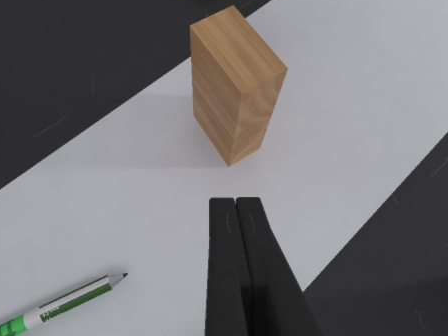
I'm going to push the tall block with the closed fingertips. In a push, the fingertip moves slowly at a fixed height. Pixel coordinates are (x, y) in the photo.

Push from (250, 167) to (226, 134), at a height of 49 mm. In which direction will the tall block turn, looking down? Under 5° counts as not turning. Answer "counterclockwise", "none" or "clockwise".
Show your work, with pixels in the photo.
In the photo, it goes mostly up.
The center of mass is at (230, 97). Projected to the push's height, it's at (229, 104).
The push's line passes left of the center of mass.
Pushing up, left of the center of mass, turns it clockwise.
Answer: clockwise
